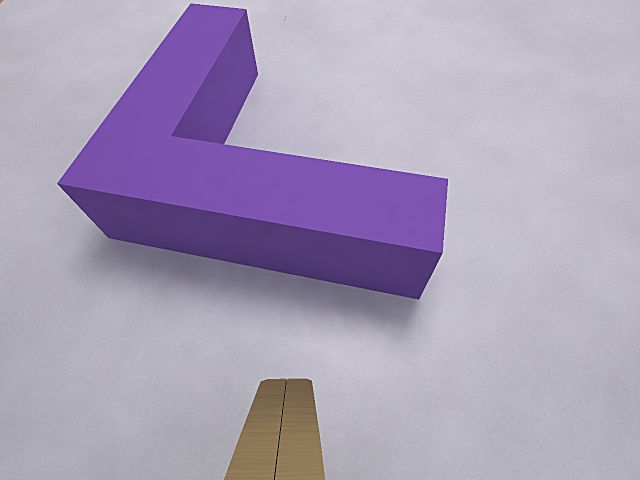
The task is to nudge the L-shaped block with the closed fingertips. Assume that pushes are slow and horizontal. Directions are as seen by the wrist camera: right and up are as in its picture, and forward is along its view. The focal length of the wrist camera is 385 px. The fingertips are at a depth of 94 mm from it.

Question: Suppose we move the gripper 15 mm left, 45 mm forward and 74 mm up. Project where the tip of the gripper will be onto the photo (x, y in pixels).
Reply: [257, 135]

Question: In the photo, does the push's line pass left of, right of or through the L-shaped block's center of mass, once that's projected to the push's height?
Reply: Right of it

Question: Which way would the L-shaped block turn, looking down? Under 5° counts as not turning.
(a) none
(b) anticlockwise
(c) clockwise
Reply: b
